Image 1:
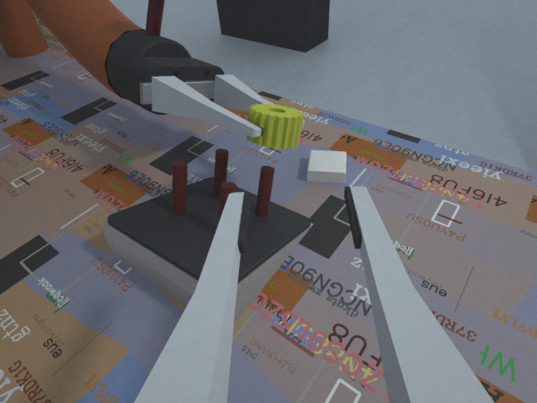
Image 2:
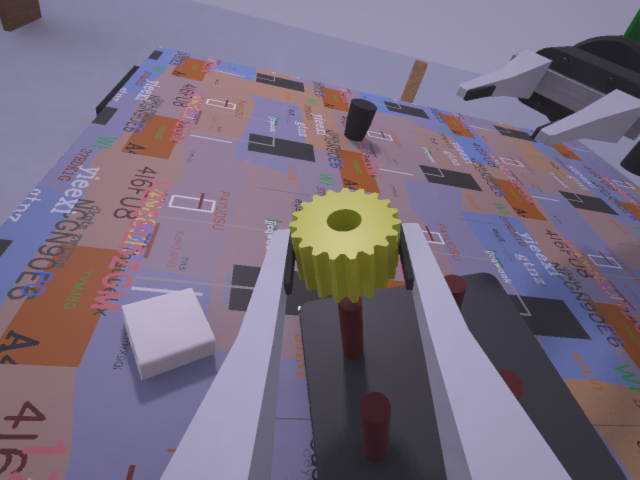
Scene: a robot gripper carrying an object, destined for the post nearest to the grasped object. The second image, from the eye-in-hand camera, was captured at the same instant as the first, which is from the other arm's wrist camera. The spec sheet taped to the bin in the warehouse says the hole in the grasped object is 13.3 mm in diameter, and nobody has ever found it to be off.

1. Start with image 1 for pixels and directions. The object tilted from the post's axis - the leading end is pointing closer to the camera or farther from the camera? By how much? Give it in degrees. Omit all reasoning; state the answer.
0°

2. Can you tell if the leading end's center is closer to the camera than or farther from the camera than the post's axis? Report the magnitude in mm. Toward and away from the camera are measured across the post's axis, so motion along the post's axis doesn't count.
1 mm closer

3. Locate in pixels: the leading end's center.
(272, 140)

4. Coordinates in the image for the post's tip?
(267, 168)

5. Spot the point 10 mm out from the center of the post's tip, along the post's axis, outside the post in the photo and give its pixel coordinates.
(269, 157)

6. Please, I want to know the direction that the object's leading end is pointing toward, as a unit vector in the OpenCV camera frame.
[-0.14, 0.88, 0.46]

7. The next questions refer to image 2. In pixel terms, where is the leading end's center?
(347, 263)

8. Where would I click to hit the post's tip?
(349, 301)

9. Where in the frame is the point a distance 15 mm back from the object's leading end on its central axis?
(345, 236)

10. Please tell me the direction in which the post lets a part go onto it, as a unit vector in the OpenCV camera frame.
[0.10, 0.73, 0.68]

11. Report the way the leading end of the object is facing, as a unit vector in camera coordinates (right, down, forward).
[0.10, 0.73, 0.68]

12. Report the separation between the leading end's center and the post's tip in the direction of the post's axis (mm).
25

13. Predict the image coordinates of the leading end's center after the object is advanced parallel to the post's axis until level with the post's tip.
(349, 299)

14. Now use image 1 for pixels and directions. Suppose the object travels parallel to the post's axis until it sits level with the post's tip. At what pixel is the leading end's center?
(268, 168)
